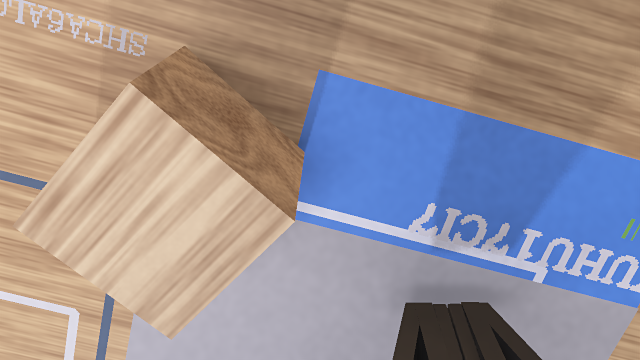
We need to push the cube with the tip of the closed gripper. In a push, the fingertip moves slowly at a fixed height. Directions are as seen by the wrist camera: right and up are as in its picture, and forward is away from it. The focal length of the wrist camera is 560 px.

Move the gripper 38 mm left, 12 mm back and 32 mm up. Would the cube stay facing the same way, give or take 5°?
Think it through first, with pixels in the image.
The push goes from (444, 325) to (224, 147).
In the image, it goes mostly left.
The center of mass is at (178, 184). Projected to the push's height, it's at (186, 171).
The push's line passes above the center of mass.
Pushing left, above the center of mass, turns it counterclockwise.
Answer: No

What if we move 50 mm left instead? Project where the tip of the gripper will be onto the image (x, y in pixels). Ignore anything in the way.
(170, 325)
